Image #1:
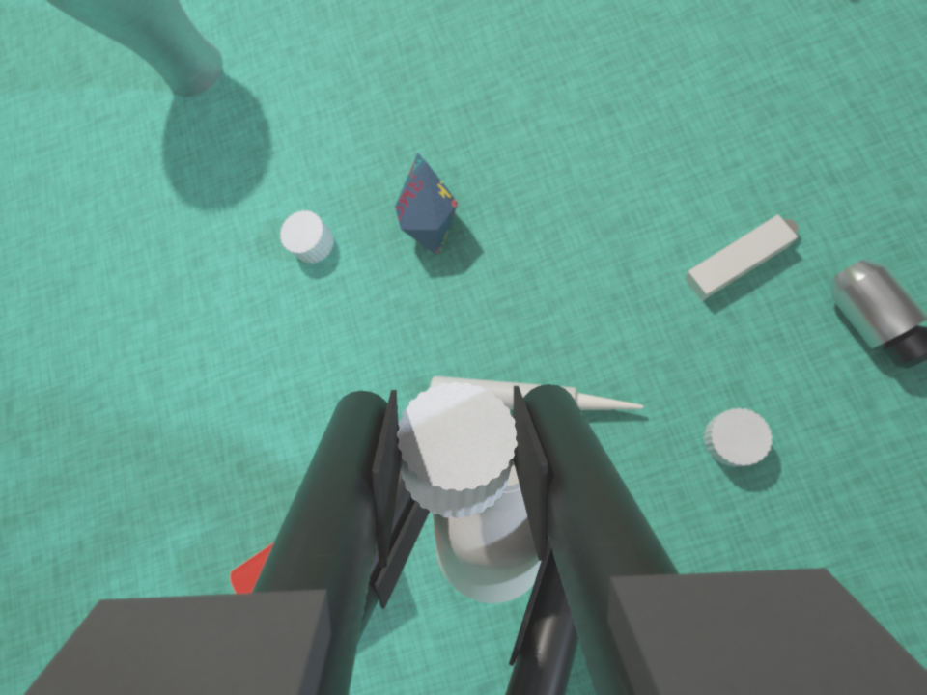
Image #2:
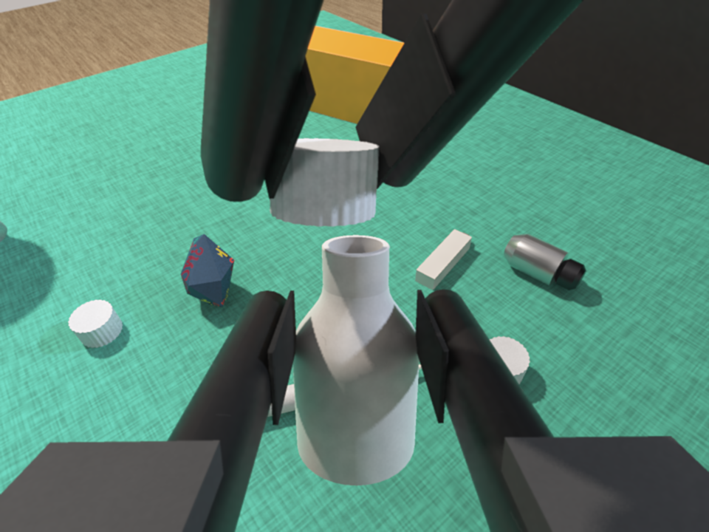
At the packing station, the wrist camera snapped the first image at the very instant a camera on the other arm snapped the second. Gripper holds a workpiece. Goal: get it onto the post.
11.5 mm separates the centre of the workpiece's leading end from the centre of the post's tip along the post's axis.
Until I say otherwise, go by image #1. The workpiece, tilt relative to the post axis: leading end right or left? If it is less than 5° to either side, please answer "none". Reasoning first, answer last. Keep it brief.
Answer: Leading end at [455, 464]
10 mm back along its center line: [456, 445]
If it were straight, that would be at [455, 443]
The difference has a component of 1.4 px right
At about 4.77 px/mm, that's 1.4 / 4.77 = 0.3 mm
Its back end leans asin(0.3 / 10) = 2° that way, so its leading end points left
=> none
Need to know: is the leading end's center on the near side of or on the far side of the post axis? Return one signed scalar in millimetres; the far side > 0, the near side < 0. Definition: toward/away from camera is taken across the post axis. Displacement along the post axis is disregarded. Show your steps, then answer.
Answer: Image #1: leading end at [455, 464], post at [502, 458]
Image #2: leading end at [323, 211], post at [355, 244]
Let g be the gap along the axis, d the offset away from image #1's camera, and s the offset to the right in image #1
s ≈ -10.7 mm
In image #1 it looks -2.9 mm out along the axis: 0.45 g + 0.89 d + 0.07 s = -2.9
In image #2 it looks 7.6 mm out along the axis: 0.95 g + 0.29 d + 0.1 s = 7.6
Solving: g = 11.7 mm, d = -8.3 mm
=> -8.3
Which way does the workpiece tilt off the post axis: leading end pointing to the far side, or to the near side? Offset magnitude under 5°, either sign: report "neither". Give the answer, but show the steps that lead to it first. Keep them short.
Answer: Leading end at [455, 464]
10 mm back along its center line: [456, 445]
If it were straight, that would be at [455, 443]
The difference has a component of 1.1 px to the near side
At about 4.29 px/mm, that's 1.1 / 4.29 = 0.3 mm
Its back end leans asin(0.3 / 10) = 2° that way, so its leading end points to the far side
=> neither
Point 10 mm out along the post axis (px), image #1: [504, 438]
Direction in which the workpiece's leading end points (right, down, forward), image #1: [-0.03, 0.58, 0.81]
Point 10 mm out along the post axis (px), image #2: [355, 207]
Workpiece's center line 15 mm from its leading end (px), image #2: [323, 145]
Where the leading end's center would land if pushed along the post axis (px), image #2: [324, 258]
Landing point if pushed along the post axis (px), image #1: [456, 486]
